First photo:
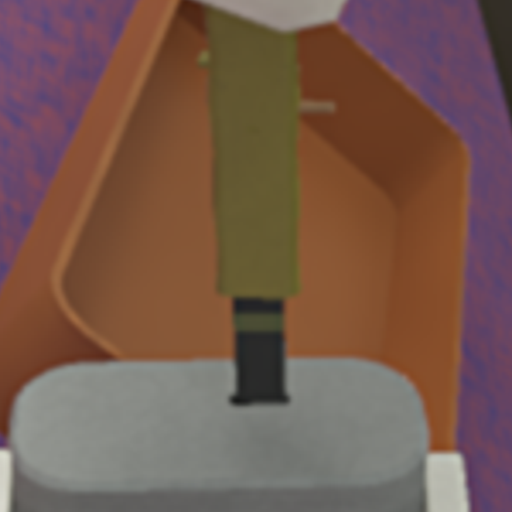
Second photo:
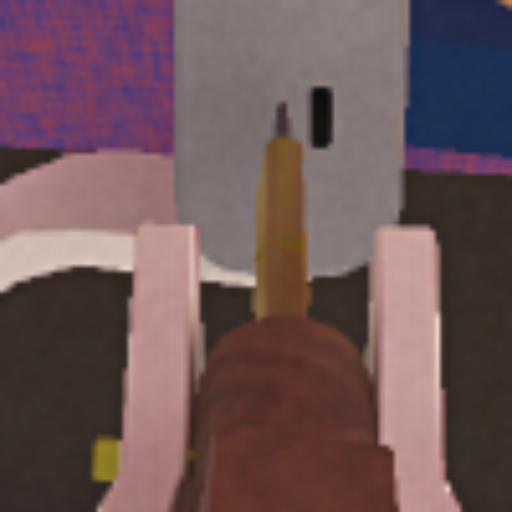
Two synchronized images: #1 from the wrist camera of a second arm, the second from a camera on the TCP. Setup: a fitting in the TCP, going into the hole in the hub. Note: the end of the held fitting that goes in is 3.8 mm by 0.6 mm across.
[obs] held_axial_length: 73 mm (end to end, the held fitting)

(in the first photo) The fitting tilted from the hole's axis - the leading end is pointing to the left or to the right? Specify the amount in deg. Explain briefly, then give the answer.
Leading end at (261, 400)
20 mm back along its center line: (254, 155)
If it were straight, that would be at (266, 157)
The difference has a component of 12.1 px to the left
At about 15.02 px/mm, that's 12.1 / 15.02 = 0.8 mm
Its back end leans asin(0.8 / 20) = 2° that way, so its leading end points to the right
Answer: 2 degrees right

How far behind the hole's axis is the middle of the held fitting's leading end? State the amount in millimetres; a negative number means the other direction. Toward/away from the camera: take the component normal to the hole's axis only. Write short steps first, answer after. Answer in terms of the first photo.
The first photo: leading end at (261, 400), hole at (259, 399)
The second photo: leading end at (278, 127), hole at (320, 117)
Let g be the gap along the axis, d the offset away from the first photo's camera, and s the offset to the right in the first photo
s ≈ 0.1 mm
In the first photo it looks -0.1 mm out along the axis: 0.81 g + 0.59 d = -0.1
In the second photo it looks -2.9 mm across the axis (right is positive): 1.0 d - 0.1 s = -2.9
Solving: g = 2.0 mm, d = -2.9 mm
Answer: -2.9
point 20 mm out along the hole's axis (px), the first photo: (264, 163)
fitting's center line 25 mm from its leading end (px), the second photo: (280, 278)
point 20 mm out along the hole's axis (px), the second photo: (322, 243)
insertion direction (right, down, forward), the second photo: [0.03, -0.46, 0.89]
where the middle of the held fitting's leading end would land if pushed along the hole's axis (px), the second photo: (279, 116)
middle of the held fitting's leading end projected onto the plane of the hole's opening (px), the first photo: (260, 421)

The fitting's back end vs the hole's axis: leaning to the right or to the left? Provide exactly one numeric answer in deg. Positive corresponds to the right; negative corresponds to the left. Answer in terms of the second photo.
1
